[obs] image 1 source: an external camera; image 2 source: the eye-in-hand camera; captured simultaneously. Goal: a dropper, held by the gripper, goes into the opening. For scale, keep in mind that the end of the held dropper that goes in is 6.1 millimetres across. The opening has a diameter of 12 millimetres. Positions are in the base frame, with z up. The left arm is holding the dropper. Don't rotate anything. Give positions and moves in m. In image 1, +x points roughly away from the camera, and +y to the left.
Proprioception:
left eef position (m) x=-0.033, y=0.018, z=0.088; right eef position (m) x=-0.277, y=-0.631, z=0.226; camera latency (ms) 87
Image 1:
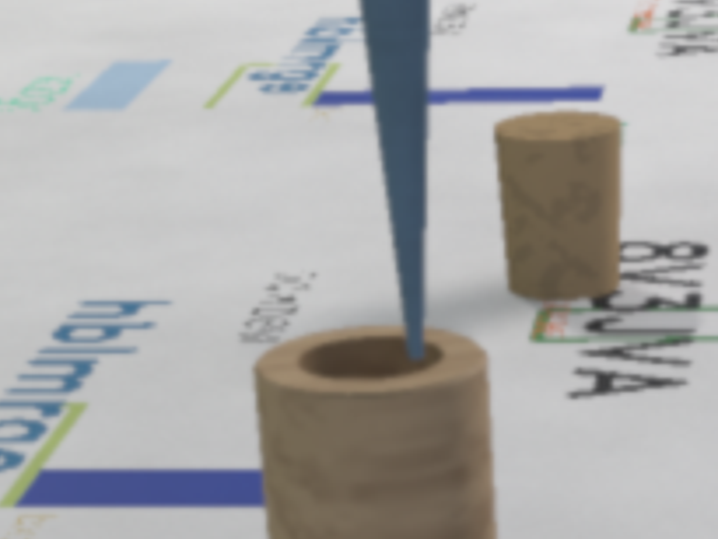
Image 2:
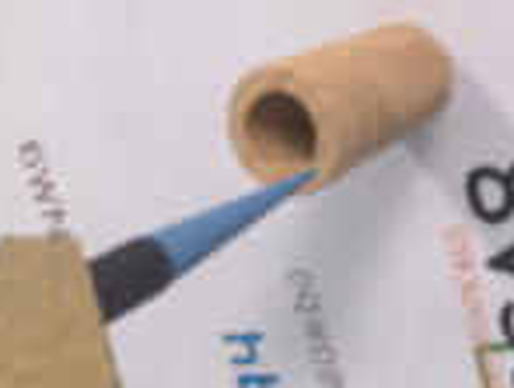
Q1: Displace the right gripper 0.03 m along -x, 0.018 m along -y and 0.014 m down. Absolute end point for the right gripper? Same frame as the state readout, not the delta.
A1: x=-0.307, y=-0.649, z=0.212

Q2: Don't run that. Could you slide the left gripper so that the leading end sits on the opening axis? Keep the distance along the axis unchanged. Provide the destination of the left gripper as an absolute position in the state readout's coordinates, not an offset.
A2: x=-0.027, y=0.022, z=0.088
